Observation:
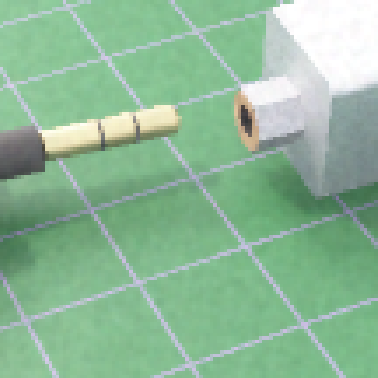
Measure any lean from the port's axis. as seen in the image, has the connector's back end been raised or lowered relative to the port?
it's been raised.
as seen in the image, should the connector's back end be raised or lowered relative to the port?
it should be lowered.
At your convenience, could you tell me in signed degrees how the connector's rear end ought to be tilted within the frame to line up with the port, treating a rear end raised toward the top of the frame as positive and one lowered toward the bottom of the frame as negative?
-2°
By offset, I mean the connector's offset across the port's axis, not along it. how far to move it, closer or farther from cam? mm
closer, 9.2 mm
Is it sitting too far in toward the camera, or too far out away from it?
Too far out away from it
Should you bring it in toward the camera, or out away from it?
In toward the camera
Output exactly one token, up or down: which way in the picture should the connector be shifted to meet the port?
down
